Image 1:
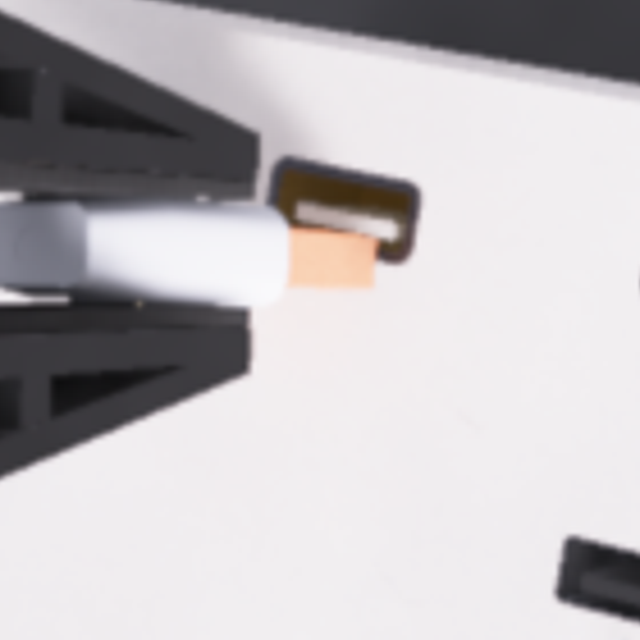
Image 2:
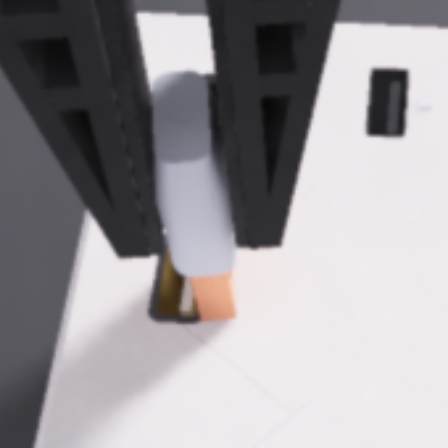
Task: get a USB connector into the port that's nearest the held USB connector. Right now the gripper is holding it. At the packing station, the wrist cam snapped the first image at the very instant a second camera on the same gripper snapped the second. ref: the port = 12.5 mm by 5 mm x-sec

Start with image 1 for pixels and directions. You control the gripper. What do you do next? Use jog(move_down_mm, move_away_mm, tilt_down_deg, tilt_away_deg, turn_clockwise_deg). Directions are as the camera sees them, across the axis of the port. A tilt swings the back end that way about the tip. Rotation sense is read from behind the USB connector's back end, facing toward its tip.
jog(-4.3, -1.6, 2, -5, 9)
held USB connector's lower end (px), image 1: [317, 261]
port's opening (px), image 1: [342, 210]
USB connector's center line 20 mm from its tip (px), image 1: [136, 250]
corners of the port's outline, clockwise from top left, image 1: [283, 167], [412, 193], [401, 253], [273, 226]
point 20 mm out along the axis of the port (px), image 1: [184, 201]
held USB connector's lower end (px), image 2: [216, 279]
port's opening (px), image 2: [182, 275]
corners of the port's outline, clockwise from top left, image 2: [169, 236], [208, 238], [196, 317], [156, 314]
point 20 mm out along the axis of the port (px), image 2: [161, 161]
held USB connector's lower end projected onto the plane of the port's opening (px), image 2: [217, 283]
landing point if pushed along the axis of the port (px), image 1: [323, 261]
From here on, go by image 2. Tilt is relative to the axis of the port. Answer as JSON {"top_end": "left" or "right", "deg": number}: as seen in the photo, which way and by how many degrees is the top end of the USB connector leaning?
{"top_end": "left", "deg": 2.2}
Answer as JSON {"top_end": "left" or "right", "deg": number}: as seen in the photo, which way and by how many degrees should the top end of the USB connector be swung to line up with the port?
{"top_end": "right", "deg": 2.2}
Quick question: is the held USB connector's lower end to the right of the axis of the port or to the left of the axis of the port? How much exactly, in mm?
4.1 mm right
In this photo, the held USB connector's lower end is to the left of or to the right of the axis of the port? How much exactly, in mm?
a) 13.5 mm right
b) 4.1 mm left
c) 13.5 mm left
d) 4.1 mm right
d
